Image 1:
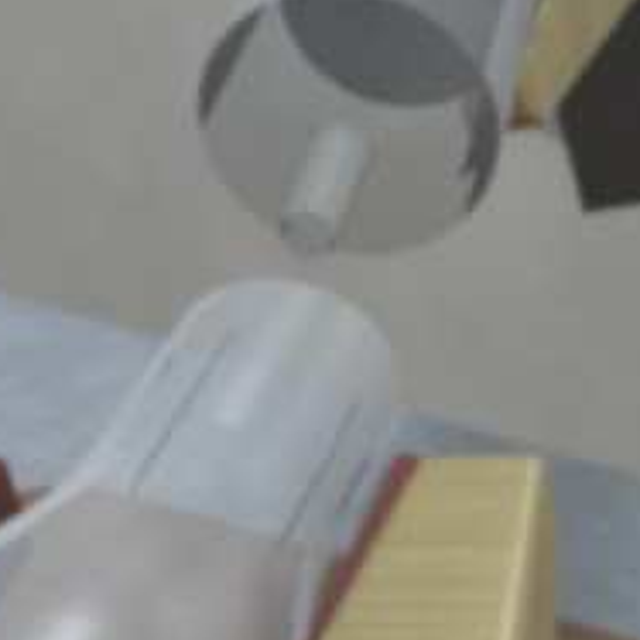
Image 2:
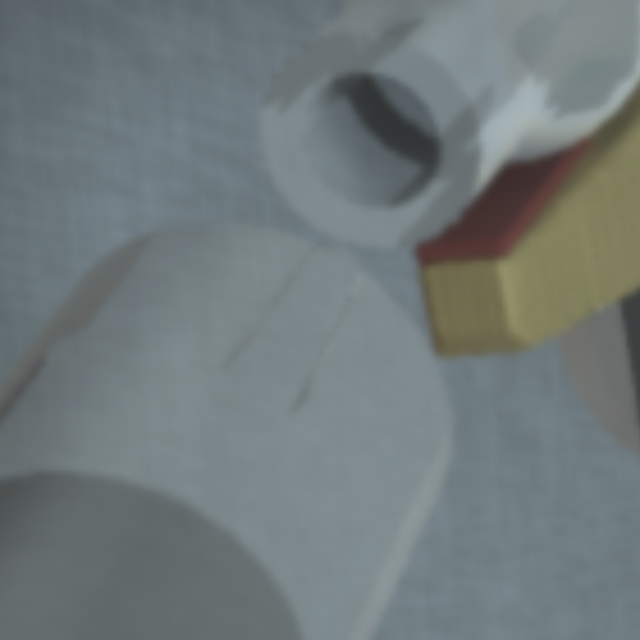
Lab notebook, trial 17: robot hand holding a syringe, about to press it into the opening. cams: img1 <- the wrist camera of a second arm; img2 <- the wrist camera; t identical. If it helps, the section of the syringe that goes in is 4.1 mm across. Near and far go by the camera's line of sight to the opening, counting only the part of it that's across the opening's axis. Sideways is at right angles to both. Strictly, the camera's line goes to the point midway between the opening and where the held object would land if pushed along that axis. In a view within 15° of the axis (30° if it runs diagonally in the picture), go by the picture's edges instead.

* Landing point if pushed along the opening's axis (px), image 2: [403, 192]
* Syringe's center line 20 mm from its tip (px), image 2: [229, 442]
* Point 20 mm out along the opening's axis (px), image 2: [270, 242]
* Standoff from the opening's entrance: 15 mm
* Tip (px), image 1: [308, 235]
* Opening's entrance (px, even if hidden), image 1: [288, 378]
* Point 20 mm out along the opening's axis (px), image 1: [384, 218]
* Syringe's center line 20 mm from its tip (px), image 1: [359, 104]
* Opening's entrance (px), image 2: [371, 141]

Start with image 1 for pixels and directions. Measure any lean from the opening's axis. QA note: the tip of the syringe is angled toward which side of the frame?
Right
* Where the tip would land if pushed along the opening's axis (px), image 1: [228, 359]
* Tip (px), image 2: [332, 271]

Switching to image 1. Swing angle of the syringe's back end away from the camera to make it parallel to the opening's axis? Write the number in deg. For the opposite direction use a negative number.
-4

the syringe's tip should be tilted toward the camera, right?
no

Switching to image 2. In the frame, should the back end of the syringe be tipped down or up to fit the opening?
up

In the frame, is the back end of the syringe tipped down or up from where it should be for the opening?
down
